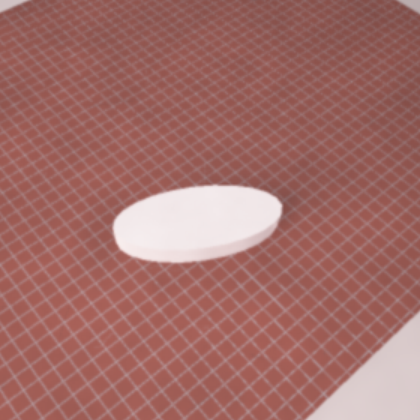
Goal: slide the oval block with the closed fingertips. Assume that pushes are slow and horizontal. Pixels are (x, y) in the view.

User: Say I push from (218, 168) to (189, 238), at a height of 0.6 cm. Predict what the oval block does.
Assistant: It slides along with almost no turn.
